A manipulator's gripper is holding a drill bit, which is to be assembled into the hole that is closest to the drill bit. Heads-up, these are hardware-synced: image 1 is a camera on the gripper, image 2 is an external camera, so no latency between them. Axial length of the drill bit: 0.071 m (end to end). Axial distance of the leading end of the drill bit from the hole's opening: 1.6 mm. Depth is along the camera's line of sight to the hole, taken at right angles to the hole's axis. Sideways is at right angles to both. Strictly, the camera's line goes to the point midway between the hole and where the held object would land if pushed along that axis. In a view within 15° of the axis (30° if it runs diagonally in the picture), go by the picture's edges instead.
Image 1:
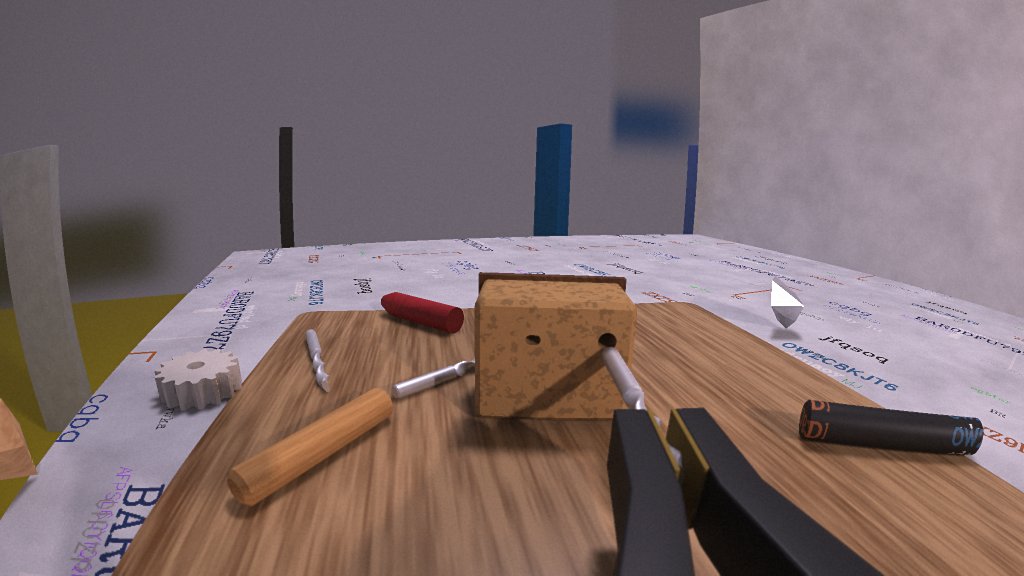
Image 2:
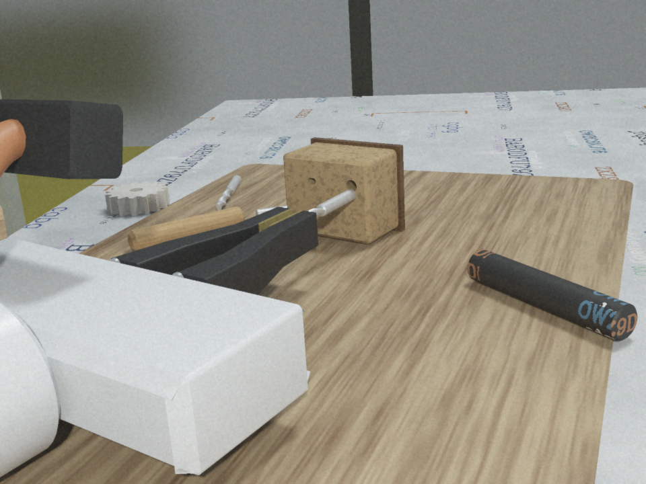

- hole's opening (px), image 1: (607, 341)
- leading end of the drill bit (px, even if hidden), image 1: (609, 354)
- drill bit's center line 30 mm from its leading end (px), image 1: (631, 392)
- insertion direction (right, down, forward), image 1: [0.00, -0.24, 0.97]
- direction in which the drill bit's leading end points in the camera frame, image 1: [-0.05, -0.24, 0.97]
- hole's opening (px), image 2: (351, 186)
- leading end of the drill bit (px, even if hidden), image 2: (351, 194)
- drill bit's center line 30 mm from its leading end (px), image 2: (322, 210)
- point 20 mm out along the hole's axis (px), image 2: (330, 195)
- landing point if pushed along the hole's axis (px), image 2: (353, 193)
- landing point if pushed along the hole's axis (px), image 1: (608, 352)
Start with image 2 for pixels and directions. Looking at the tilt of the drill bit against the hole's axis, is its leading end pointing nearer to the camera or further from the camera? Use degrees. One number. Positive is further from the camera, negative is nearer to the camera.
3
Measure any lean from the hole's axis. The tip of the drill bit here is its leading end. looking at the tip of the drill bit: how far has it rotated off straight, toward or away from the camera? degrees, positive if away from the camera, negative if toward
+3°
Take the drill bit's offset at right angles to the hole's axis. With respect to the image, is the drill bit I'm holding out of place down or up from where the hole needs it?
down
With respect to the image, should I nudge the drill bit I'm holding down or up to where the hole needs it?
up
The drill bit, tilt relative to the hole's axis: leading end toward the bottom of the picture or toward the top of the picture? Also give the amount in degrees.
up, 1°
